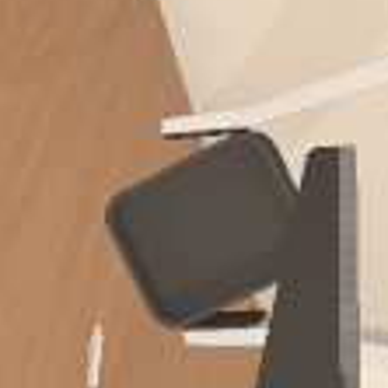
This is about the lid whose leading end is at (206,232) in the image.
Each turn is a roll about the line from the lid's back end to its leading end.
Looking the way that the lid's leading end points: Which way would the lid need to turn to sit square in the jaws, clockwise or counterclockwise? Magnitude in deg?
Counterclockwise, 21.2°

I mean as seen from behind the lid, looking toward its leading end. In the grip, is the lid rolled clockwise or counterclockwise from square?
Clockwise
